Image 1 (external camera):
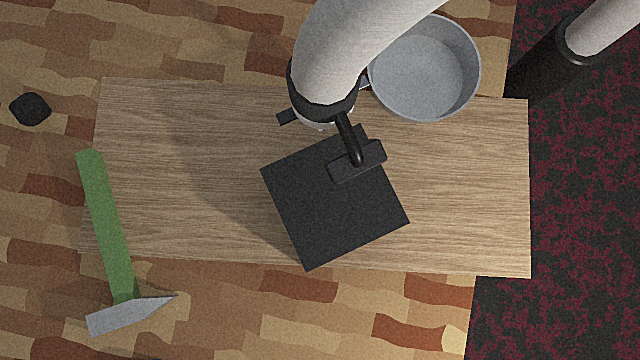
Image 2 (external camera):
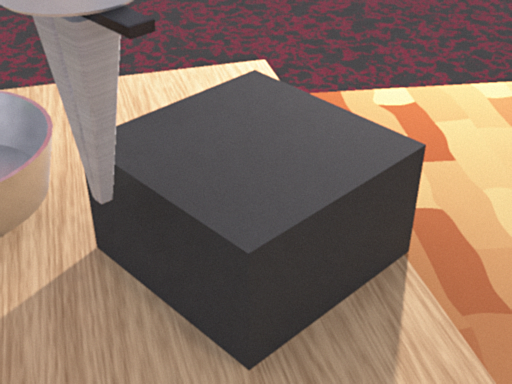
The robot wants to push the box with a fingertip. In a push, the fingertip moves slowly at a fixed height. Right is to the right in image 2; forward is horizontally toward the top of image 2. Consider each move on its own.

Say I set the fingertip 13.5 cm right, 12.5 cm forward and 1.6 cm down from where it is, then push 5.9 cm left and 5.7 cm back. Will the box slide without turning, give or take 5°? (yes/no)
no

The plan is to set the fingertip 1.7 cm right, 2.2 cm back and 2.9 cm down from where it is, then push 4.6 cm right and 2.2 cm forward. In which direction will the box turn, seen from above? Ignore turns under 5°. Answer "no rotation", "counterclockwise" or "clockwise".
counterclockwise

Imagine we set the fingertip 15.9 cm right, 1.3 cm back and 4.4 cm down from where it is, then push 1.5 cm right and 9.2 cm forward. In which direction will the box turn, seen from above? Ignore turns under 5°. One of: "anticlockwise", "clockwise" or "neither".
anticlockwise

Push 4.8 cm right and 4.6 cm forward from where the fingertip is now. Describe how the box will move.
It slides, and turns clockwise by about 10° (seen from above).

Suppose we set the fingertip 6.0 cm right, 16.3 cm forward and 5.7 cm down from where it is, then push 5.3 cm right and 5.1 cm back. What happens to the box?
It slides, and turns clockwise by about 25° (seen from above).

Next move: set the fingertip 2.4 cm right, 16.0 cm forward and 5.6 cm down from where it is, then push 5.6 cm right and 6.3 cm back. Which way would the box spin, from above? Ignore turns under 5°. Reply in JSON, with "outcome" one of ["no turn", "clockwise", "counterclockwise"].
{"outcome": "clockwise"}

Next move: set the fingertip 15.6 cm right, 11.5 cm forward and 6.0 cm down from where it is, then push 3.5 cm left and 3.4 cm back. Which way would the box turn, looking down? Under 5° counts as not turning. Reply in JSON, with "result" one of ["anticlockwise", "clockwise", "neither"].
{"result": "neither"}

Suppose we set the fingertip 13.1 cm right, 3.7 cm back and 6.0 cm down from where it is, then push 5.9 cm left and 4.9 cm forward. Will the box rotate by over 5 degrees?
Yes.

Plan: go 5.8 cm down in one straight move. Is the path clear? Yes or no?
Yes
